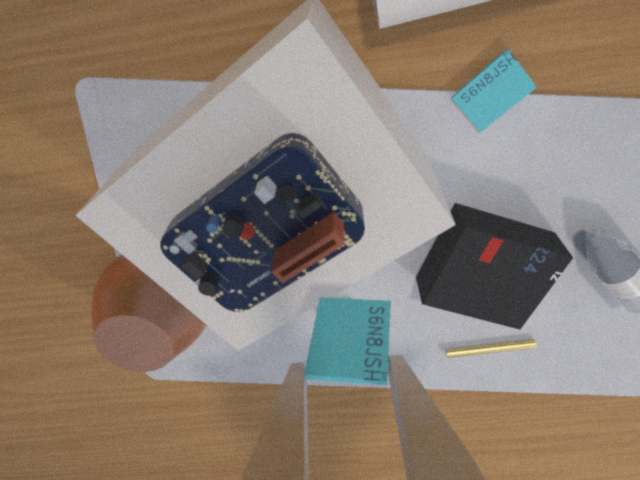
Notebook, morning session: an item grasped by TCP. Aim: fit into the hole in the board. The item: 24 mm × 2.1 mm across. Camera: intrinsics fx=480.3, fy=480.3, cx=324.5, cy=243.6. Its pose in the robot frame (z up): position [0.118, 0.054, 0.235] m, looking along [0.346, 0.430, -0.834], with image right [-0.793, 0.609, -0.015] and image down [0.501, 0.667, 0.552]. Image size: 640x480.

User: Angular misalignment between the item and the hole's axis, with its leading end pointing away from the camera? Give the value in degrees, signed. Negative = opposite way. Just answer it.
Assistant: -6
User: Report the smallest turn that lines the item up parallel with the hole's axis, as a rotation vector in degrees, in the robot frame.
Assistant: [0, -9, 0]
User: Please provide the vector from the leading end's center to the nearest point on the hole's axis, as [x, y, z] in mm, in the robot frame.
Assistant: [8.3, -16.5, 0.0]
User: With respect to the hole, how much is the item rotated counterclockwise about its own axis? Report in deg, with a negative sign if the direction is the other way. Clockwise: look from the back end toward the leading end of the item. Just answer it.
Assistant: -34
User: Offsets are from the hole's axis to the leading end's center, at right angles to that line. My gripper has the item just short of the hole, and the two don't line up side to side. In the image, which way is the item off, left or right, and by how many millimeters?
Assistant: Right, 16.6 mm
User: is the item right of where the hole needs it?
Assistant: yes
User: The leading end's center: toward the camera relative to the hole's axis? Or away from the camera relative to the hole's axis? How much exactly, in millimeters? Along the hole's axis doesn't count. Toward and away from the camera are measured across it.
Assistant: Away, 8.0 mm
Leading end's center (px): x=355, y=300
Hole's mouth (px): x=307, y=258
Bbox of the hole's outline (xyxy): [278, 238, 337, 277]
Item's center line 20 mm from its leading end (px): x=349, y=347
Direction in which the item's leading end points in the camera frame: [0.14, -0.62, 0.77]
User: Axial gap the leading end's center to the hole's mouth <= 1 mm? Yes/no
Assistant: No
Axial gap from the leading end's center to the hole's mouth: 12.9 mm
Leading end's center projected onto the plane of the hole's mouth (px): x=353, y=277
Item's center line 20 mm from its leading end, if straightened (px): x=357, y=343
